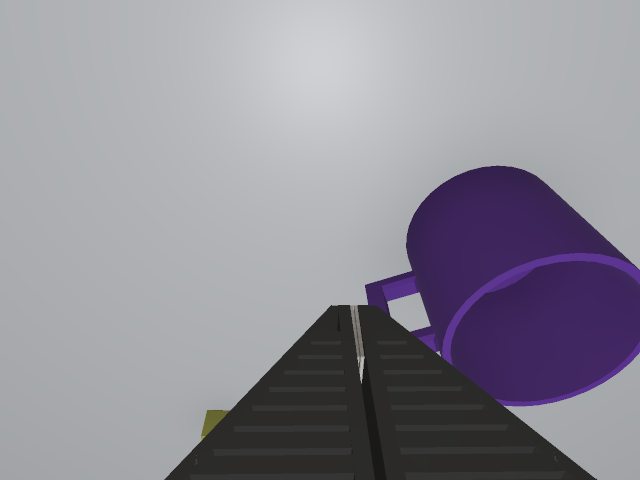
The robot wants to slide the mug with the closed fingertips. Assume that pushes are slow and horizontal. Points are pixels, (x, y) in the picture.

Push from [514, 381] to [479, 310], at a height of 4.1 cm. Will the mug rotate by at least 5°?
Yes
